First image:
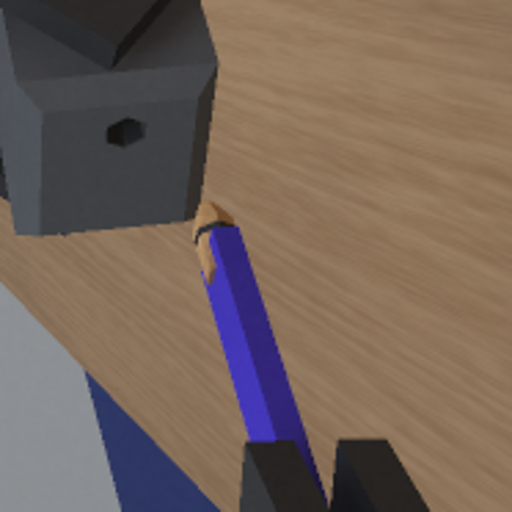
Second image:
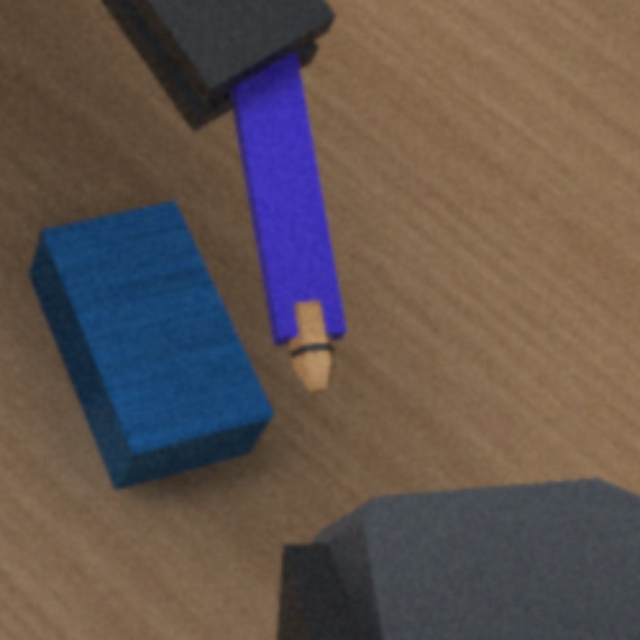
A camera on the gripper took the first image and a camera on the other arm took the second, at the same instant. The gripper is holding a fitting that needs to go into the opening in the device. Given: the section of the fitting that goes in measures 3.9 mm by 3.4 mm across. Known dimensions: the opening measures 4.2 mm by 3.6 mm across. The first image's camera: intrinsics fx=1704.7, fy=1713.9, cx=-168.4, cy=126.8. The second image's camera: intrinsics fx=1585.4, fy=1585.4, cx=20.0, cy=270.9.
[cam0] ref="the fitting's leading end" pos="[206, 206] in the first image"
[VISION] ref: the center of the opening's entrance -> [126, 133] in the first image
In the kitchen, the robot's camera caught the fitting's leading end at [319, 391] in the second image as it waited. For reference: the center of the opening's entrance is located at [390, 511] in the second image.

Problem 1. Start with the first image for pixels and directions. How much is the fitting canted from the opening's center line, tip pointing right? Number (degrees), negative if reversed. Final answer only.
-1
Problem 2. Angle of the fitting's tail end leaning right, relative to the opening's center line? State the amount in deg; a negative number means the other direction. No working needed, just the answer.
1
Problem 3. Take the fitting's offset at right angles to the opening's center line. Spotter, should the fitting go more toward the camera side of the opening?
No
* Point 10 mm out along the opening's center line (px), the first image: [145, 212]
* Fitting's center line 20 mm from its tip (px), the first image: [262, 391]
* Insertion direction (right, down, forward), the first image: [-0.06, -0.74, 0.67]
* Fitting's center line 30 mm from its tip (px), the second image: [266, 91]
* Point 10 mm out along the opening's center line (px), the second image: [370, 397]
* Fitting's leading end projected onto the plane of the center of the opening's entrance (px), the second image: [342, 524]
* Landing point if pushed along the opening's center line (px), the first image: [179, 108]
